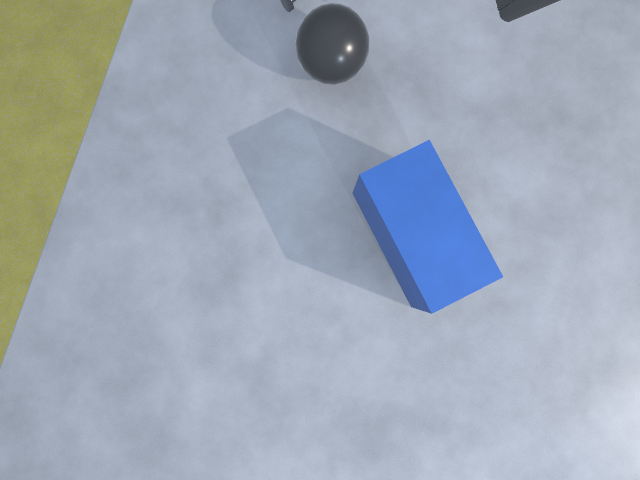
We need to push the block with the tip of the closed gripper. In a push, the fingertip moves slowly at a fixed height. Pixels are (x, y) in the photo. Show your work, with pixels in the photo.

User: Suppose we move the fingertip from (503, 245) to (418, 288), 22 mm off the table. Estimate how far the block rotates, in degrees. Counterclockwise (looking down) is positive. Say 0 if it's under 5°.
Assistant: Center of mass: (419, 230)
Looking along the push, its line passes 40 mm left of the center of mass.
Pushing on the left turns it clockwise.
Answer: -38
